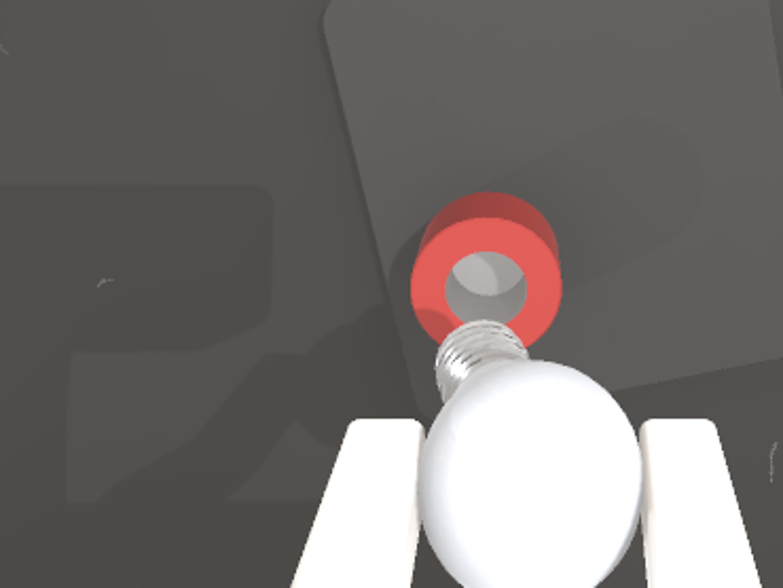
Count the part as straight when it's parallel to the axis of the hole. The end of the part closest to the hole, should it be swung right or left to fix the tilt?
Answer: It should be swung right.
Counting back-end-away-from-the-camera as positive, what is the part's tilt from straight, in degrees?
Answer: -3.1 degrees
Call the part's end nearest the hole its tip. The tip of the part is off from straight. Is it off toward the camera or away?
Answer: away
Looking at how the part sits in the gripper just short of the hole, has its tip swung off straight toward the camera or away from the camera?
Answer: Its tip has swung 3.1° away from the camera.
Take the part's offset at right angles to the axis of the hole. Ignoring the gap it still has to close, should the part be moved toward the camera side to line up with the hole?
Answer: No
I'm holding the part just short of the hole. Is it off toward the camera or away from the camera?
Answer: It's off toward the camera.
